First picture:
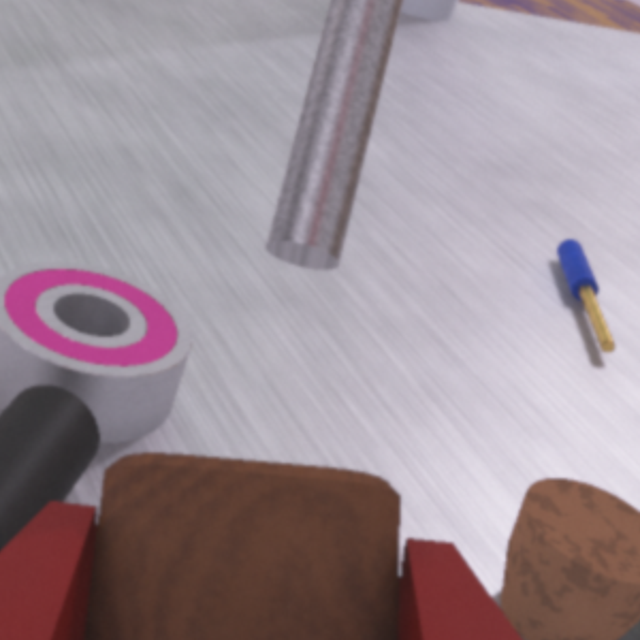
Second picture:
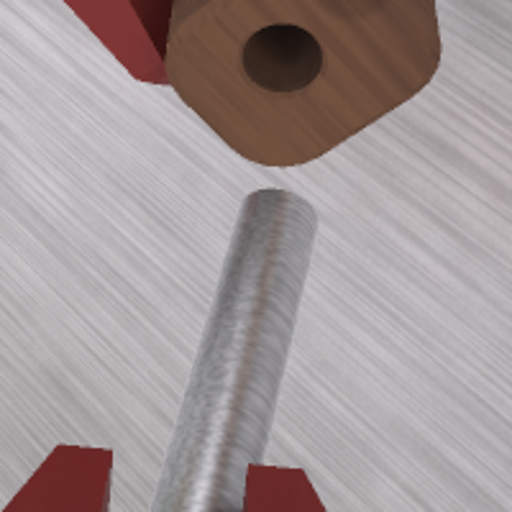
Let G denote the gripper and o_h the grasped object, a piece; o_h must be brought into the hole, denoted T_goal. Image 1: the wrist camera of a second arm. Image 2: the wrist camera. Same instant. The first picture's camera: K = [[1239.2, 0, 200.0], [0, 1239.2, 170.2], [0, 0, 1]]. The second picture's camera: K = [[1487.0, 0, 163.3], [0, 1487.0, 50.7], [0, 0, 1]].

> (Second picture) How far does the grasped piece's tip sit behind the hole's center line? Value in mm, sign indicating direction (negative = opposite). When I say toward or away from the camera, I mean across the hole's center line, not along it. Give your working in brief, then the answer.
The second picture: tip at (277, 219), hole at (282, 61)
The first picture: tip at (302, 255), hole at (266, 477)
Let g be the gap along the axis, d the offset away from the second picture's camera, and s the offset to the right in the second picture
s ≈ -0.1 mm
In the second picture it looks 15.9 mm out along the axis: 0.53 g + 0.85 d = 15.9
In the first picture it looks 23.7 mm out along the axis: 0.99 g - 0.13 d - 0.1 s = 23.7
Solving: g = 24.4 mm, d = 3.5 mm
Answer: 3.5
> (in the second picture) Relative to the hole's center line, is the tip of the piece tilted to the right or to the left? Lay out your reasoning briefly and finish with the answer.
Tip at (277, 219)
30 mm back along its center line: (215, 457)
If it were straight, that would be at (272, 442)
The difference has a component of 56.9 px to the left
At about 11.94 px/mm, that's 56.9 / 11.94 = 4.8 mm
Its rear end leans asin(4.8 / 30) = 9° that way, so its tip points to the right
Answer: right
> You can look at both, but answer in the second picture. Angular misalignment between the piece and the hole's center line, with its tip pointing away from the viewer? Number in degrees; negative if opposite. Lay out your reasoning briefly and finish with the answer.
If it were straight, the piece would be seen about 38° from end-on
It's seen about 44° from end-on
Its rear end leans 44 - 38 = 6° away from the viewer, so its tip points toward the viewer
Answer: -6
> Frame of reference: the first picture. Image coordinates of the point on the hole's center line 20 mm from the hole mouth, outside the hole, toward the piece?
(279, 286)
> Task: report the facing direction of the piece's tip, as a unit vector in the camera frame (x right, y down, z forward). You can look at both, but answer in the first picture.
[-0.26, 0.90, -0.34]
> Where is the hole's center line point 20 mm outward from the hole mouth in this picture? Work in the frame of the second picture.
(279, 164)
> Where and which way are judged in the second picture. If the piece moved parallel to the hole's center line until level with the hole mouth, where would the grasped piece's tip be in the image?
(280, 87)
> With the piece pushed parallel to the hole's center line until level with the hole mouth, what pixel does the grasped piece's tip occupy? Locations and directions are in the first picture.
(288, 484)
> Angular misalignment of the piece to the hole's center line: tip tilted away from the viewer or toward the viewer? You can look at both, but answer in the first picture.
away
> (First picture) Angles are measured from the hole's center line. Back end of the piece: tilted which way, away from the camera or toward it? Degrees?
Toward the camera, 2°
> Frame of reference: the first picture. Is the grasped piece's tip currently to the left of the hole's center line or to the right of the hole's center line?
right
